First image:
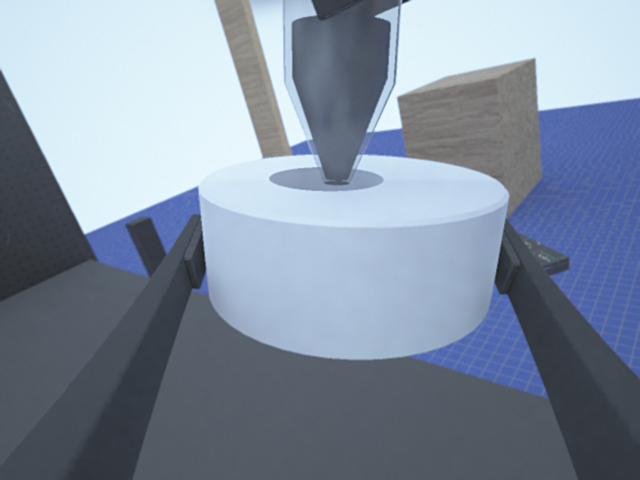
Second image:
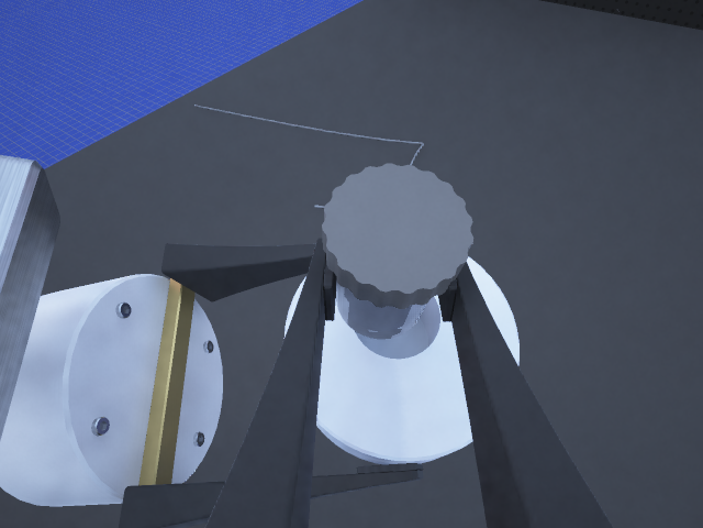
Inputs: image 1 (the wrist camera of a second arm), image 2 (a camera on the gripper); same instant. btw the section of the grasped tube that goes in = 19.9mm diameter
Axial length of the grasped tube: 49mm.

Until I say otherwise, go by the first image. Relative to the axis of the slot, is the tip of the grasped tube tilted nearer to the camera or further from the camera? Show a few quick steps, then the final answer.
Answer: If it were straight, the grasped tube would be seen about 77° from end-on
It's seen about 80° from end-on
Its back end leans 80 - 77 = 3° further from the camera, so its tip points nearer to the camera
=> Nearer

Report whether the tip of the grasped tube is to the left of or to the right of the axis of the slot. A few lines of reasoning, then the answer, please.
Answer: Tip at x=336, y=183, slot at x=326, y=177
Gap along the axis ≈ 0.3 mm
Pushed straight in, it lands at x=336, y=184
Its miss has a component of 10.6 px to the right
Scale that way ≈ 5.04 px/mm
Offset = 10.6 / 5.04 = 2.1 mm
=> Right

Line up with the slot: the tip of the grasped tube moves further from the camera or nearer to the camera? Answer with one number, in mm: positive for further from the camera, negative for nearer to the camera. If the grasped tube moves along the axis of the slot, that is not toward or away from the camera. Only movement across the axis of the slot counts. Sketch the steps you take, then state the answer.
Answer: The first image: tip at x=336, y=183, slot at x=326, y=177
The second image: tip at x=373, y=323, slot at x=395, y=314
Let g be the gap along the axis, d the offset away from the first image's camera, and s the offset to the right in the first image
s ≈ 2.1 mm
In the first image it looks -1.0 mm out along the axis: 0.98 g + 0.21 d = -1.0
In the second image it looks -5.1 mm across the axis (right is positive): 0.95 d + 0.3 s = -5.1
Solving: g = 0.3 mm, d = -6.0 mm
=> 6.0
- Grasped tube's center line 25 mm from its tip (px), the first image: x=340, y=38
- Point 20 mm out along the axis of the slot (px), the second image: x=403, y=283
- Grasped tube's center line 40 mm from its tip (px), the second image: x=391, y=249
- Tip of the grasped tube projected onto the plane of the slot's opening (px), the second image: x=373, y=323
